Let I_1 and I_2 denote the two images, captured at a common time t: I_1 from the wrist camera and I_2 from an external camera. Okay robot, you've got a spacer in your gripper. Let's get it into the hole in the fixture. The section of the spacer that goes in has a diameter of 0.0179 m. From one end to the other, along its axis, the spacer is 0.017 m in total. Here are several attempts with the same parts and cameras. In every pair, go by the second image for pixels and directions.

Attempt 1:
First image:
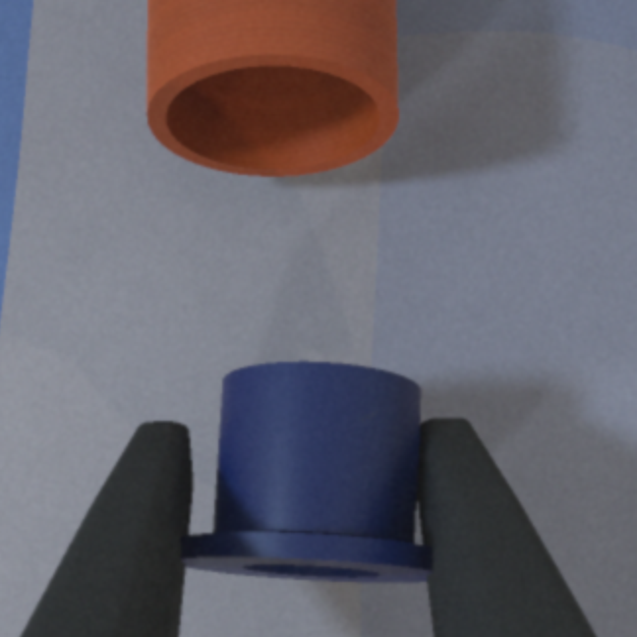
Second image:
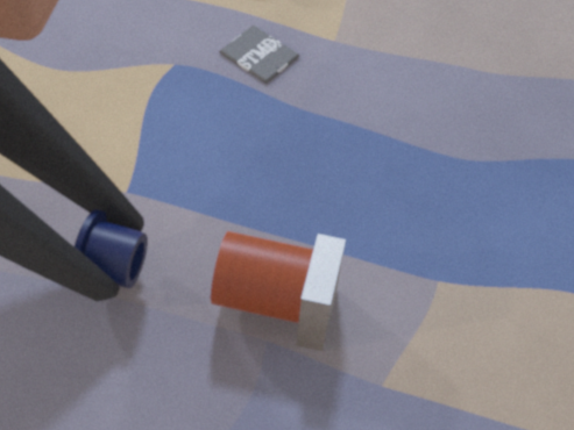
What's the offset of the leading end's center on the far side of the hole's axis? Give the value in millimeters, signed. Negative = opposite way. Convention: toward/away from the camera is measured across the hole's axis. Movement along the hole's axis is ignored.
-2.4
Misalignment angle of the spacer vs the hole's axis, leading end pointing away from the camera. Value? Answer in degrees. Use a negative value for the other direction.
-2
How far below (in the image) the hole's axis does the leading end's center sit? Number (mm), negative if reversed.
3.4
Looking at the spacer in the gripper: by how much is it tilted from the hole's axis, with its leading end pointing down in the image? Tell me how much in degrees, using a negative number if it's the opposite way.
3
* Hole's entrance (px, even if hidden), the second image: [220, 267]
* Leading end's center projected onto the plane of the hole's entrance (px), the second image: [216, 278]

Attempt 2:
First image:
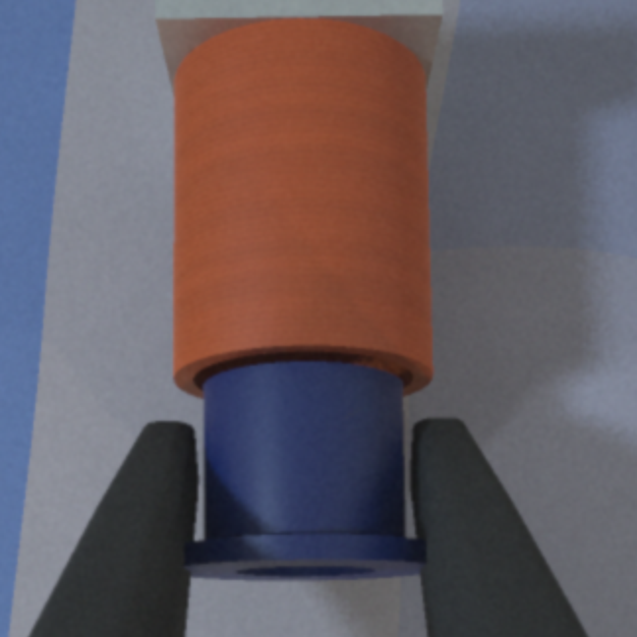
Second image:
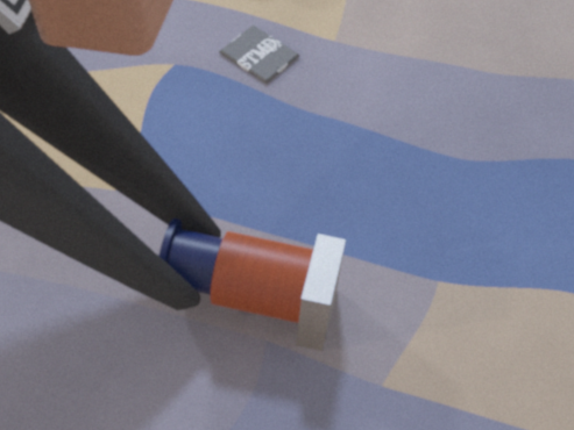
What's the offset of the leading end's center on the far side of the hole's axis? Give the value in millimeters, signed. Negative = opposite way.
0.0
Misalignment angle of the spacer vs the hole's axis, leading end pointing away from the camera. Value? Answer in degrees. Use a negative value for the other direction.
0
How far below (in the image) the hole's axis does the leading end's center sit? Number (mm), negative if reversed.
0.0
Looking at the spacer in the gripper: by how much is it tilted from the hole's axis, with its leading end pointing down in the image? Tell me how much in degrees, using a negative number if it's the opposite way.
0
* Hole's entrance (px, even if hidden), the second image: [220, 267]
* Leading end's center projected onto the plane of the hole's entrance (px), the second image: [220, 267]
